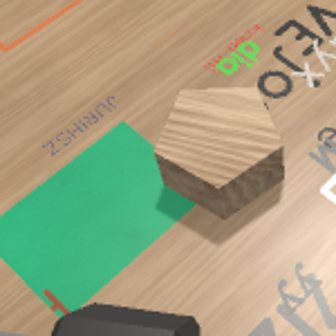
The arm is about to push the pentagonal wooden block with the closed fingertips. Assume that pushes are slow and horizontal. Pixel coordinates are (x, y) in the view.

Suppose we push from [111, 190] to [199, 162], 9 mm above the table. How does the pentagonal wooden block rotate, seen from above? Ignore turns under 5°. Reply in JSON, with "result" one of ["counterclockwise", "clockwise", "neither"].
{"result": "neither"}
